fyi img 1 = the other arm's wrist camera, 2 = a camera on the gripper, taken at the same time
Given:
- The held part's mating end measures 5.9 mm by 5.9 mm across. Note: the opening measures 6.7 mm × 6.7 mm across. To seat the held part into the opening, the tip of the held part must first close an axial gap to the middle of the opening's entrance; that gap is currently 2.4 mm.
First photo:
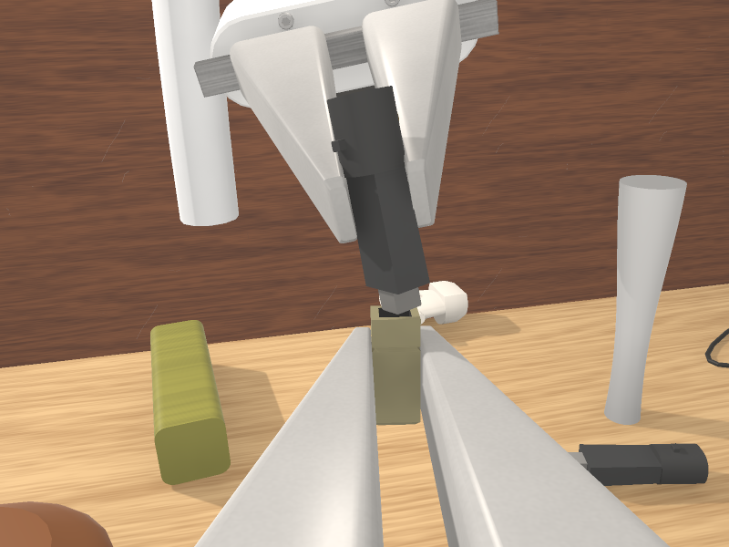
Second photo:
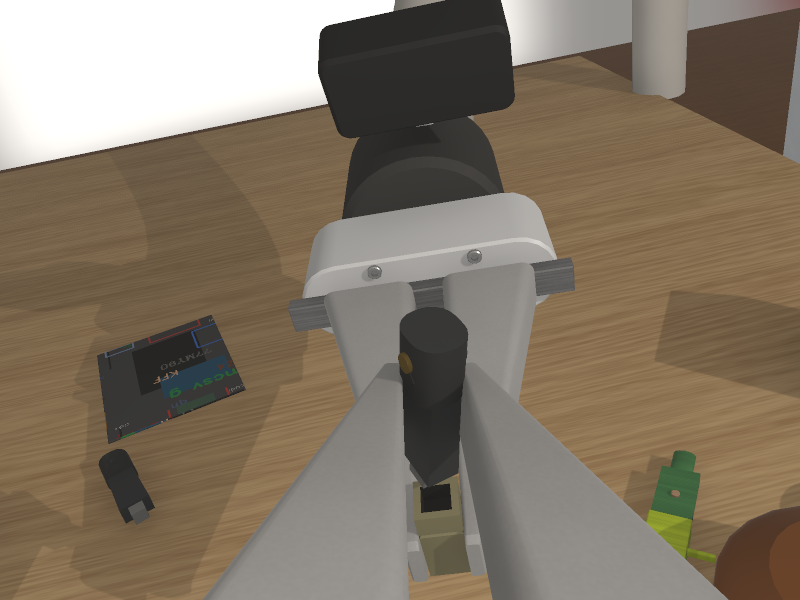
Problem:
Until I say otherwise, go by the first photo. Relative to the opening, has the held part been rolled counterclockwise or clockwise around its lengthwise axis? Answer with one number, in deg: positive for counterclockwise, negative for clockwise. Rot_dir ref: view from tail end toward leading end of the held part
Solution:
+29.2
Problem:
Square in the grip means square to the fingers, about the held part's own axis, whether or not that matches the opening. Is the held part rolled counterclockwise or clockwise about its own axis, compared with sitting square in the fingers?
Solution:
counterclockwise
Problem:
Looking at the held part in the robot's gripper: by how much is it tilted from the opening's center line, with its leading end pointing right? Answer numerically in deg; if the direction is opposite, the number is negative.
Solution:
+10.6
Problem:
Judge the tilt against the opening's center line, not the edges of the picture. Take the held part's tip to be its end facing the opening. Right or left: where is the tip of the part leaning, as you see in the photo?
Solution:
right
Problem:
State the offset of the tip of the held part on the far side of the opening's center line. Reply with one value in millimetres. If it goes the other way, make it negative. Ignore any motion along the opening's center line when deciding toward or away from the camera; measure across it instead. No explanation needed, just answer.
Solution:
-4.6
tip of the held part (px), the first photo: x=401, y=307
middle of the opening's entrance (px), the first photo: x=394, y=312
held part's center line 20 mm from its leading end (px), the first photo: x=382, y=212
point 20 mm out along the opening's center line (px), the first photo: x=394, y=218
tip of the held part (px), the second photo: x=427, y=474
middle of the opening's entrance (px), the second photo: x=435, y=498
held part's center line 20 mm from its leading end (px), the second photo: x=430, y=413
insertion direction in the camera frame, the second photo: [0.18, 0.77, 0.61]
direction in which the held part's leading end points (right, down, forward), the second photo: [0.00, 0.78, 0.62]
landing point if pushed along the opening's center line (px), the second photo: x=429, y=480
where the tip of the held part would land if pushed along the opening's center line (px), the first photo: x=401, y=318
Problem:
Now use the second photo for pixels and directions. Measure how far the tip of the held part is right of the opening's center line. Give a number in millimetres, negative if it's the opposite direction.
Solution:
-0.4
